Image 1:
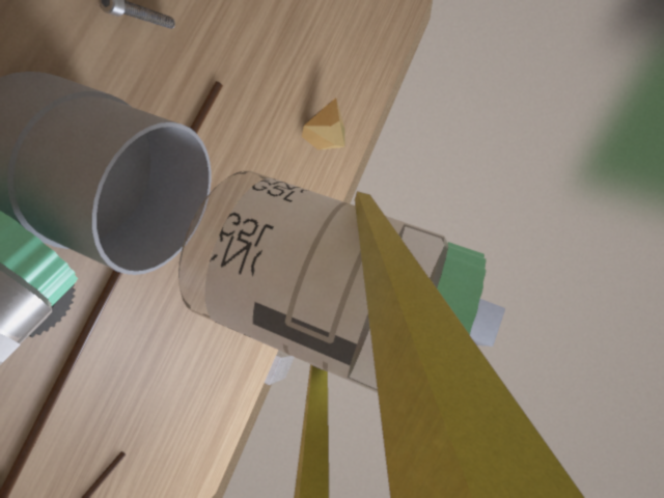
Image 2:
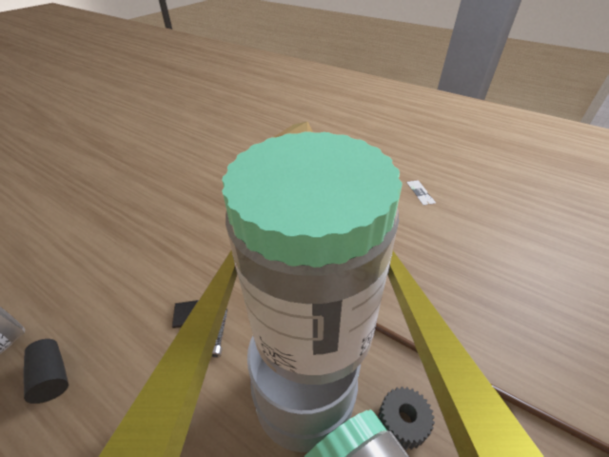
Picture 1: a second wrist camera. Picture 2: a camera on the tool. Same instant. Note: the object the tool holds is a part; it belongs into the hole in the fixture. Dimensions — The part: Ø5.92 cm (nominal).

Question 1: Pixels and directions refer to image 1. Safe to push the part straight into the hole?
Not yet. Shift the part 5.2 mm toward the top of the picture. Then slide it straight in.
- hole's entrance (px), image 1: [162, 201]
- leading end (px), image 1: [226, 241]
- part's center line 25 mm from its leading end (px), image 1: [282, 263]
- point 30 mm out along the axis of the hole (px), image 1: [223, 226]
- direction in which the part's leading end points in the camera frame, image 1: [-0.92, -0.34, 0.20]
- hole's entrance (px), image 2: [304, 352]
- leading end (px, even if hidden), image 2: [312, 326]
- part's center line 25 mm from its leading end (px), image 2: [312, 297]
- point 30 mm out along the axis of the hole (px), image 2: [304, 325]
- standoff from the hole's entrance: 33.6 mm
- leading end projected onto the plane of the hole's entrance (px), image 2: [312, 357]
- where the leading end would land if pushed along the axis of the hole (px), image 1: [156, 213]
